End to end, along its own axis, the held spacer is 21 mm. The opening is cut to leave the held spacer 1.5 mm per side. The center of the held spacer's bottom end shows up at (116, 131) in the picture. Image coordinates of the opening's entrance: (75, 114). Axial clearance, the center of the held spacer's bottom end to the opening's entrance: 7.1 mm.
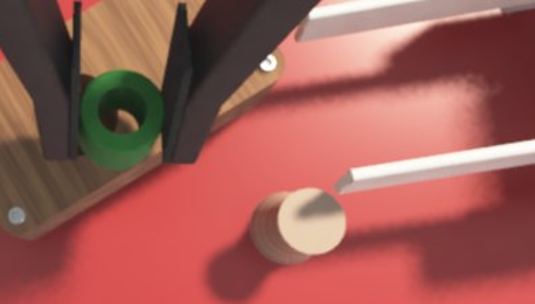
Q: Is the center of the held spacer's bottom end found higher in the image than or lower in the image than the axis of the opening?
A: Lower
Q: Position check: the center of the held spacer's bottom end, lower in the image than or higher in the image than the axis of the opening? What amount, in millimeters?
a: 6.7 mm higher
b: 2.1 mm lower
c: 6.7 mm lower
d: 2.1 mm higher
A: c
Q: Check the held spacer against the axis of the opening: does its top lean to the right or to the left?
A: Right
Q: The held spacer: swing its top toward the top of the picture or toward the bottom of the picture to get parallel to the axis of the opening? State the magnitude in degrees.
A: 2° down
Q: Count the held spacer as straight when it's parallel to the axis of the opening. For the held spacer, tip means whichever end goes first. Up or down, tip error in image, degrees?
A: Down 2°
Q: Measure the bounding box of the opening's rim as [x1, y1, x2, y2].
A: [33, 73, 118, 155]
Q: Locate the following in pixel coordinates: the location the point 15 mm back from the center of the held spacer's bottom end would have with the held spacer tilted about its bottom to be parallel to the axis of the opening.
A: (117, 119)
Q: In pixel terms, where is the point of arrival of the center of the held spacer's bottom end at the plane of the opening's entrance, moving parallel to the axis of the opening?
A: (116, 136)
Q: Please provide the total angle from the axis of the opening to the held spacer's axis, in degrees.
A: 4
